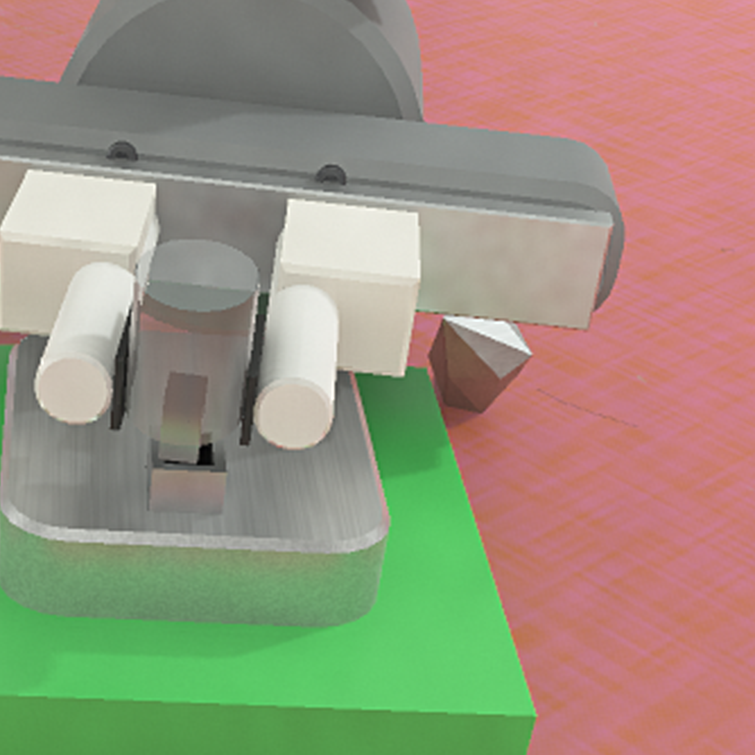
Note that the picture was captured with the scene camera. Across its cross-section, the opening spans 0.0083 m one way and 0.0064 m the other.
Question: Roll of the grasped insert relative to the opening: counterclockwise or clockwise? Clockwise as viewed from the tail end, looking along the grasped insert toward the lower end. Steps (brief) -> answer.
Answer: Across its lower end, its midline runs from (161, 445) to (199, 450)
Matched to the opening, that would run from (161, 447) to (199, 449)
So it's rolled about 8° clockwise
Final answer: clockwise
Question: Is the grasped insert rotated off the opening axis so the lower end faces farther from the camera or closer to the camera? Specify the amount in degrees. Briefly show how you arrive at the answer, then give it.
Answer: If it were straight, the grasped insert would be seen about 60° from end-on
It's seen about 57° from end-on
Its tail end leans 60 - 57 = 3° closer to the camera, so its lower end points farther from the camera
Final answer: farther, 3°
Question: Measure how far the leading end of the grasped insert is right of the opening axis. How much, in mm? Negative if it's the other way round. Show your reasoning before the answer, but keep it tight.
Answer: Lower end at (180, 448), opening at (187, 448)
Gap along the axis ≈ 0.3 mm
Pushed straight in, it lands at (179, 450)
Its miss has a component of 7.6 px left
Scale that way ≈ 7.08 px/mm
Offset = 7.6 / 7.08 = 1.1 mm
Final answer: -1.1
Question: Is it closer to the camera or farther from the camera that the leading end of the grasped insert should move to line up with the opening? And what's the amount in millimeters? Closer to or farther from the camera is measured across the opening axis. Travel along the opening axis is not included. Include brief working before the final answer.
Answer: Lower end at (180, 448), opening at (187, 448)
Gap along the axis ≈ 0.3 mm
Pushed straight in, it lands at (179, 450)
Its miss has a component of 2.6 px closer to the camera
Scale that way ≈ 3.59 px/mm
Offset = 2.6 / 3.59 = 0.7 mm
Final answer: farther, 0.7 mm
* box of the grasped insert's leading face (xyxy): [158, 432, 201, 464]
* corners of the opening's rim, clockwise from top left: (164, 432), (208, 434), (211, 464), (166, 462)
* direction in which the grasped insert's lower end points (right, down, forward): [-0.08, 0.76, 0.64]
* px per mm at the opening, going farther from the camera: 3.6
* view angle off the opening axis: 60°
